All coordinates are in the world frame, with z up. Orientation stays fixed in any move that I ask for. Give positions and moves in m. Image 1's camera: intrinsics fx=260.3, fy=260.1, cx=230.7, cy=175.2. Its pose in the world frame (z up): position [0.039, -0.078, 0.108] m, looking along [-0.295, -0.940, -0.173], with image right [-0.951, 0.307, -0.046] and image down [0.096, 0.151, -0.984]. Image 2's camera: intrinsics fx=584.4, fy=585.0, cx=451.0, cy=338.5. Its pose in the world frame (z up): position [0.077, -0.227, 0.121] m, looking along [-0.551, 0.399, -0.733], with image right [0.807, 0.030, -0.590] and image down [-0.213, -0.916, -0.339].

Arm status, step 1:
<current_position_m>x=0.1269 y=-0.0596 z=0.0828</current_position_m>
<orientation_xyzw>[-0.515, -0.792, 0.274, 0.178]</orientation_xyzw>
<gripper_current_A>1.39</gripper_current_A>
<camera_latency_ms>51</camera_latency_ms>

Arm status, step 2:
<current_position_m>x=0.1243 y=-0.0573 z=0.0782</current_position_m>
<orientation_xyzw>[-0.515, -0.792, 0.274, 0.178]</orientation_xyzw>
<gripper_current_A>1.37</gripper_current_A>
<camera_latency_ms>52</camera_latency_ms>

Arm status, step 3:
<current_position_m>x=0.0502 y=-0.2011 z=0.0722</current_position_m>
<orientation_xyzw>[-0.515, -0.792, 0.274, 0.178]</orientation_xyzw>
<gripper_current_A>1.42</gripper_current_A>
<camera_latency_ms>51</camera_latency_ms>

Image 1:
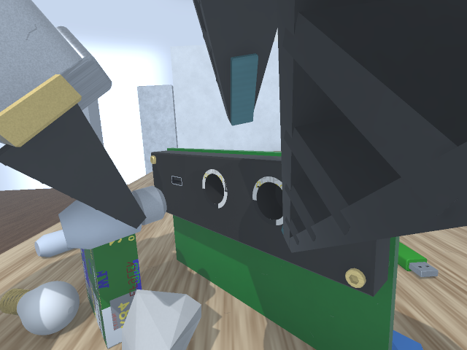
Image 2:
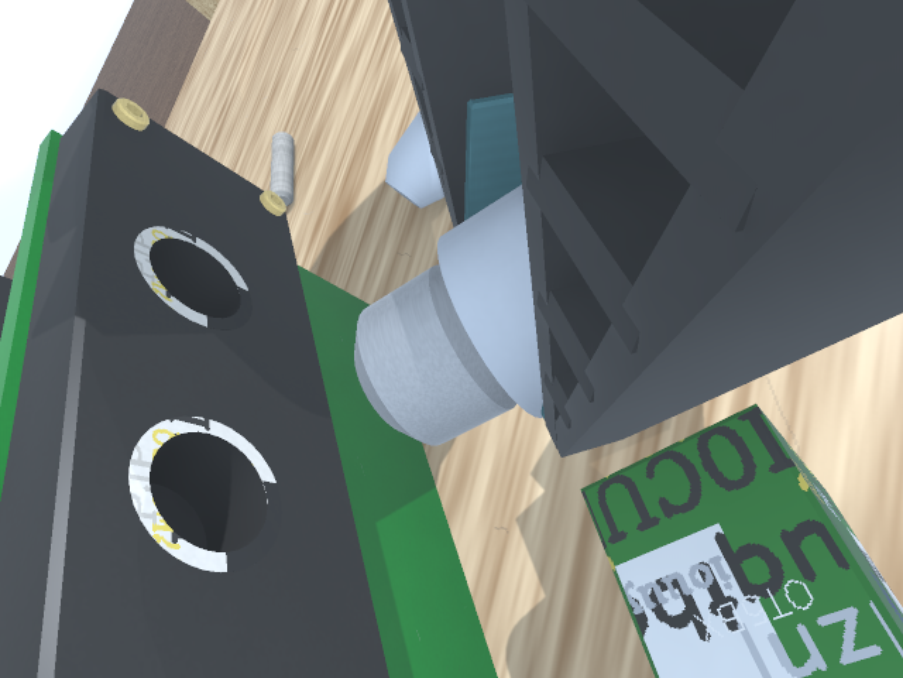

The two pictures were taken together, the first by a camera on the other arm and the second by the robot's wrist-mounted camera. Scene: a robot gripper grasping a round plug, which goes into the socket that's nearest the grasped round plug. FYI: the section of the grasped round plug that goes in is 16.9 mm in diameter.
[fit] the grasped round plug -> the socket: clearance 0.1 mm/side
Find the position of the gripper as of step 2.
x=0.1243 y=-0.0573 z=0.0782
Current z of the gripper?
0.0722 m
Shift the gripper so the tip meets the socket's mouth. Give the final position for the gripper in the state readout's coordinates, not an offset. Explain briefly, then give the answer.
Now at x=0.0502 y=-0.2011 z=0.0722
Move by x=-0.0291 y=-0.0095 z=0.0009
x: 0.0502 - 0.0291 = 0.0211
y: -0.2011 - 0.0095 = -0.2106
z: 0.0722 + 0.0009 = 0.0731
So: x=0.0211 y=-0.2106 z=0.0731
